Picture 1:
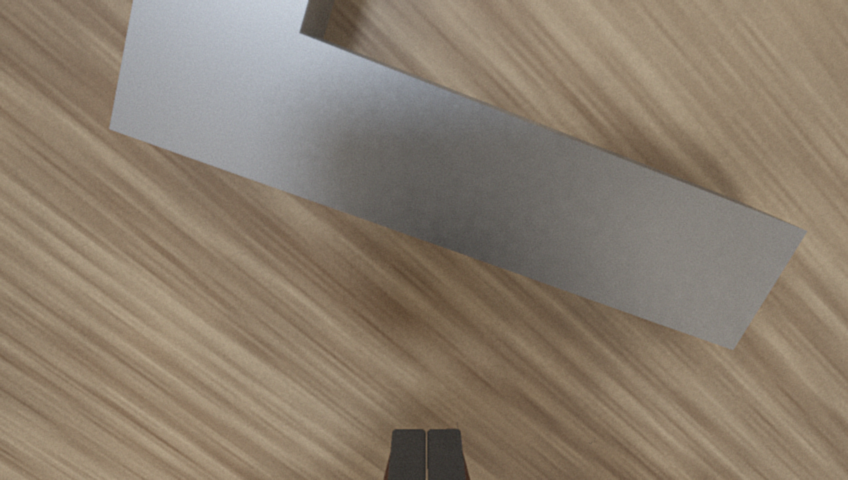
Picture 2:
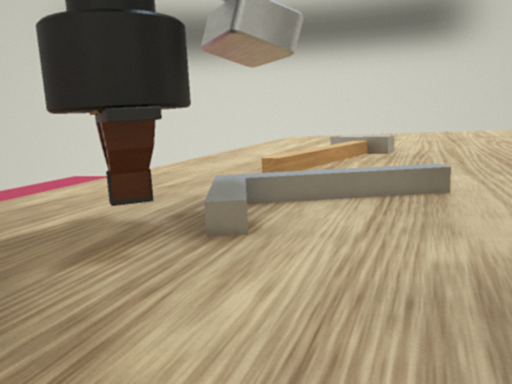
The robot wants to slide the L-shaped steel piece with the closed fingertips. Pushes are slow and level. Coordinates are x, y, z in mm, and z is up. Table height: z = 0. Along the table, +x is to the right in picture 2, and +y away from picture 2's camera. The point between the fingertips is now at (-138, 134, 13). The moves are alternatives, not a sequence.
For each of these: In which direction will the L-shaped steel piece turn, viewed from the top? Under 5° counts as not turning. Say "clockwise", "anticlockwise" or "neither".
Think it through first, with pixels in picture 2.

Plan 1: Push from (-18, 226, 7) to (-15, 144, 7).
Center of mass: (300, 189)
Path: (321, 179) to (345, 199)
Looking along the push, its line passes 22 mm left of the center of mass.
Pushing on the left turns it clockwise.
Answer: clockwise

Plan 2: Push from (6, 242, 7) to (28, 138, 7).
Center of mass: (300, 189)
Path: (348, 175) to (423, 197)
Looking along the push, its line passes 58 mm left of the center of mass.
Pushing on the left turns it clockwise.
Answer: clockwise

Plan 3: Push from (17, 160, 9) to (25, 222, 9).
Center of mass: (300, 189)
Path: (393, 188) to (378, 174)
Looking along the push, its line passes 57 mm right of the center of mass.
Pushing on the right turns it counterclockwise.
Answer: anticlockwise

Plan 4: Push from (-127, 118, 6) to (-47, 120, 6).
Center of mass: (300, 189)
Path: (146, 220) to (295, 212)
Looking along the push, its line passes 53 mm right of the center of mass.
Pushing on the right turns it counterclockwise.
Answer: anticlockwise

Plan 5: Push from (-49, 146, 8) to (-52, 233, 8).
Center of mass: (300, 189)
Path: (287, 199) to (276, 178)
Looking along the push, its line passes 12 mm left of the center of mass.
Pushing on the left turns it clockwise.
Answer: clockwise

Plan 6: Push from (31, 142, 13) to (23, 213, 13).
Center of mass: (300, 189)
Path: (427, 184) to (379, 170)
Looking along the push, its line passes 66 mm right of the center of mass.
Pushing on the right turns it counterclockwise.
Answer: anticlockwise
